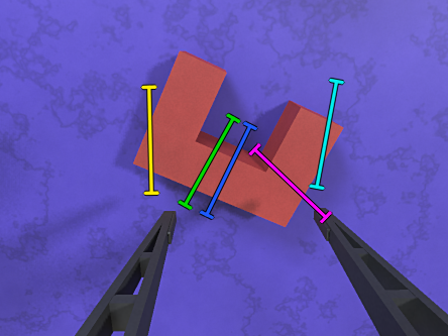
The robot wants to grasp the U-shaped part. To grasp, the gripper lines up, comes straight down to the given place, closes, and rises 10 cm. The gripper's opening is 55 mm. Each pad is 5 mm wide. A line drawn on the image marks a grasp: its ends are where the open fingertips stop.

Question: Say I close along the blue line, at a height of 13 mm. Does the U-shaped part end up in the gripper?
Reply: Yes.
